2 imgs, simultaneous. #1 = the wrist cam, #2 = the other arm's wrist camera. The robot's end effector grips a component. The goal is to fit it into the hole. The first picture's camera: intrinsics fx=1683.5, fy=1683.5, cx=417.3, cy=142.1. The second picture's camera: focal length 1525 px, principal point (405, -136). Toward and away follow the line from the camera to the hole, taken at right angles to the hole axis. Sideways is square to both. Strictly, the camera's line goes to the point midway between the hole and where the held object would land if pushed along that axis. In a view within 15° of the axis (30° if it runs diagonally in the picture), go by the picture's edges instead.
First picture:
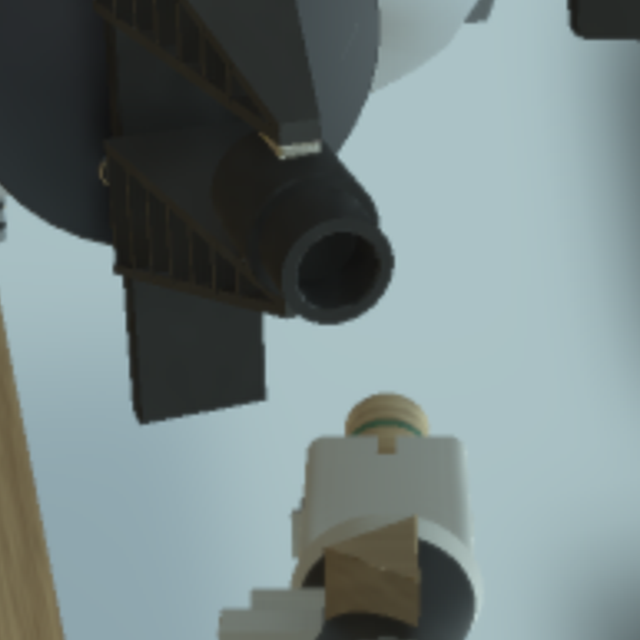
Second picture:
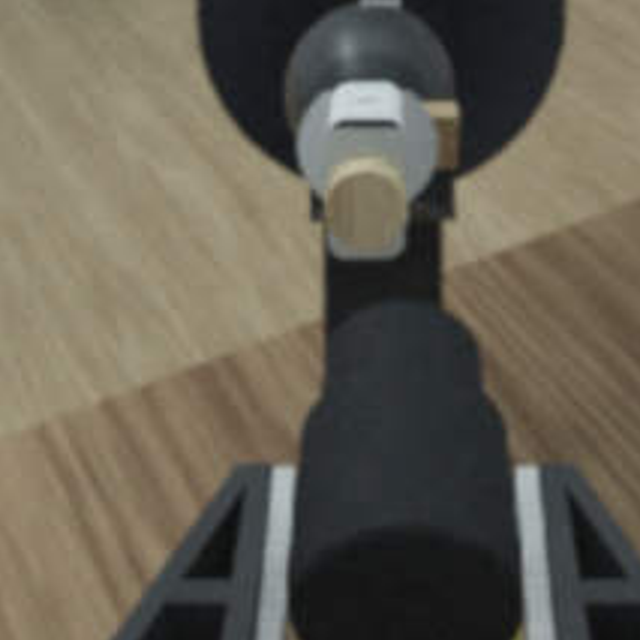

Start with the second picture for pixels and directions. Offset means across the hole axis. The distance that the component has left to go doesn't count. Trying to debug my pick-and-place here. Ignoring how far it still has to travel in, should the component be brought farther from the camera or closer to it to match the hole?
Closer
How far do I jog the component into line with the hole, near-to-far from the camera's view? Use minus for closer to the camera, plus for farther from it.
-4 mm
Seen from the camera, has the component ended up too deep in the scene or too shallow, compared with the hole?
Too deep
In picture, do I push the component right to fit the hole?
Yes
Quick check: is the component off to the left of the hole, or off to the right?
It's off to the left.
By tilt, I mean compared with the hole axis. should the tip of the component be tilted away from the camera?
yes
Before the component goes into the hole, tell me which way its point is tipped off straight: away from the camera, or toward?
Toward
